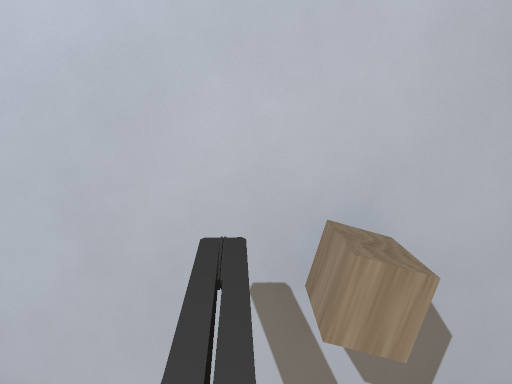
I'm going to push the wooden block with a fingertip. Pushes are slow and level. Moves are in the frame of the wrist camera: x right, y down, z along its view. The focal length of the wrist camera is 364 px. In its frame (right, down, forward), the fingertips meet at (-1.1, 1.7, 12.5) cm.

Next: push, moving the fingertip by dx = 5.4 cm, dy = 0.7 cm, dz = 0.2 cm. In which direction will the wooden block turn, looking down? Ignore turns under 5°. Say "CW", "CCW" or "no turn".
CW
